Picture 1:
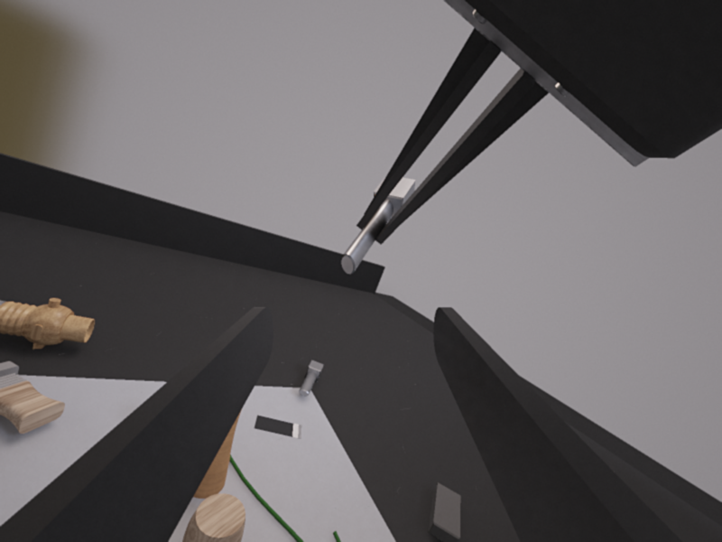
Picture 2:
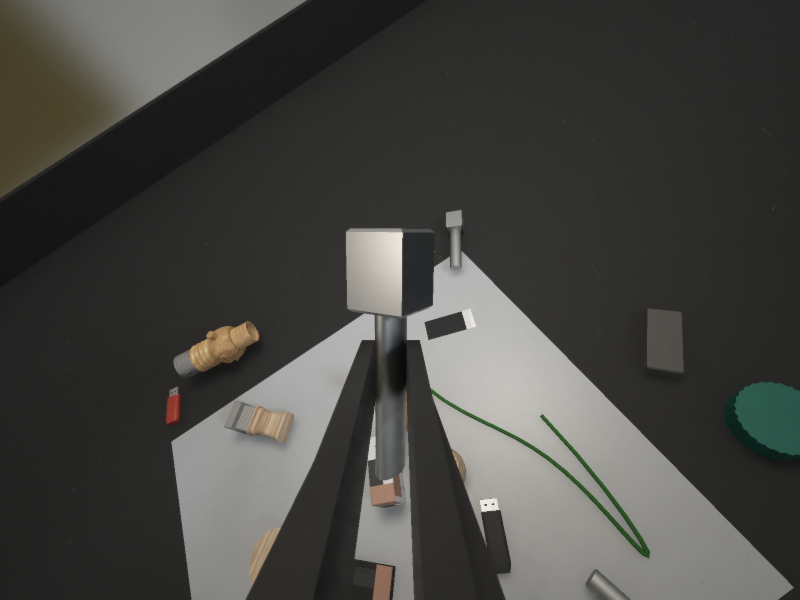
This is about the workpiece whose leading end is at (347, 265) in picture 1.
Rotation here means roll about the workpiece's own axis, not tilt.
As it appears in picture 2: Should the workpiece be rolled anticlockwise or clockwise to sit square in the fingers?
anticlockwise

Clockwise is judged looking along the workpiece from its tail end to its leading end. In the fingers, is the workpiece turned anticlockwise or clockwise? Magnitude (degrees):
clockwise, 31.6°

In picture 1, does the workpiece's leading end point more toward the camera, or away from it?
toward

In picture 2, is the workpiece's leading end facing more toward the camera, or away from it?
away
